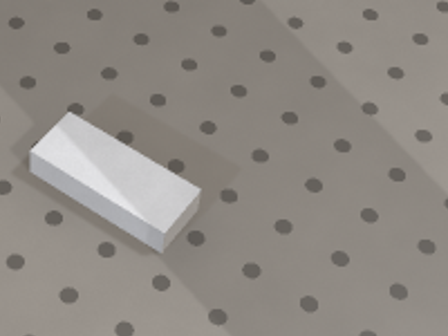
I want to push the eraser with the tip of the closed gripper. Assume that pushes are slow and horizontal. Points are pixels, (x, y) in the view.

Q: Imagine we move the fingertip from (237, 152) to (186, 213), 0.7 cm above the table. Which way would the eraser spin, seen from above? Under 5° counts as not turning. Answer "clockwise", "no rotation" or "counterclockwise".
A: clockwise
